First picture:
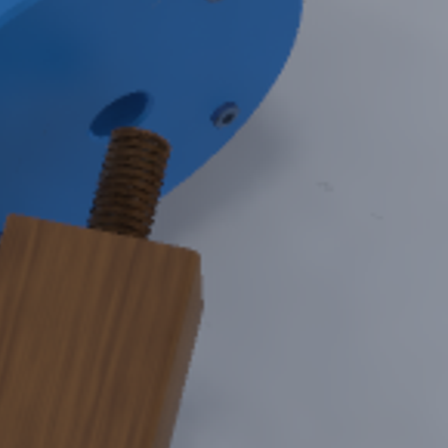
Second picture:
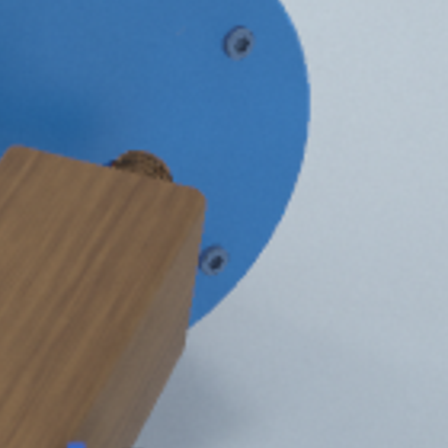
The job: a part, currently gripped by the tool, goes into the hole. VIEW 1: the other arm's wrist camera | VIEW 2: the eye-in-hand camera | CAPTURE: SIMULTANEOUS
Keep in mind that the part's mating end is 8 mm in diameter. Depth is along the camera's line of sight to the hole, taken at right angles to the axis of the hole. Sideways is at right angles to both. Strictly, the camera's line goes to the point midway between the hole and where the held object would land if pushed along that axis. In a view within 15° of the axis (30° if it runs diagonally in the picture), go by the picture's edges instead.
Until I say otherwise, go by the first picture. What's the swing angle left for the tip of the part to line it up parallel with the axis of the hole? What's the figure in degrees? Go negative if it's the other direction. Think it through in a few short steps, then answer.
Tip at (141, 140)
30 mm back along its center line: (83, 366)
If it were straight, that would be at (272, 326)
The difference has a component of 177.9 px left
At about 8.45 px/mm, that's 177.9 / 8.45 = 21.1 mm
Its tail end leans asin(21.1 / 30) = 45° that way, so its tip points right
Final answer: 45
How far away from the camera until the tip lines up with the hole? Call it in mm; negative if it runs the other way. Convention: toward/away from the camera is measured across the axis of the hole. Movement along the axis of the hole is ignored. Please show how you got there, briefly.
The first picture: tip at (141, 140), hole at (121, 117)
The second picture: tip at (142, 177), hole at (117, 192)
Let g be the gap along the axis, d the offset away from the first picture's camera, and s the offset to the right in the first picture
s ≈ 0.4 mm
In the first picture it looks 3.7 mm out along the axis: 0.89 g + 0.46 d = 3.7
In the second picture it looks 3.3 mm across the axis (right is positive): -0.49 d + 0.87 s = 3.3
Solving: g = 7.3 mm, d = -6.0 mm
Final answer: 6.0
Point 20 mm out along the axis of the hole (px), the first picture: (203, 234)
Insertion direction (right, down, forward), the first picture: [-0.56, -0.76, 0.33]
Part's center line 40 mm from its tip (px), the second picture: (19, 376)
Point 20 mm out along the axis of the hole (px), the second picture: (196, 270)
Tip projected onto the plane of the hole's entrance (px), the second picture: (115, 151)
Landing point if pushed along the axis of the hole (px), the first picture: (111, 97)
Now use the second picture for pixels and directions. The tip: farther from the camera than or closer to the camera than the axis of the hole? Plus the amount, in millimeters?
Closer, 5.0 mm
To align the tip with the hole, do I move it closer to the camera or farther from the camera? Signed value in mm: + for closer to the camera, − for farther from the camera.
-5.0
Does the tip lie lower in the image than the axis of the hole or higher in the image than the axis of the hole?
Higher
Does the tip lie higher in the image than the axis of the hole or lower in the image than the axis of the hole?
Higher
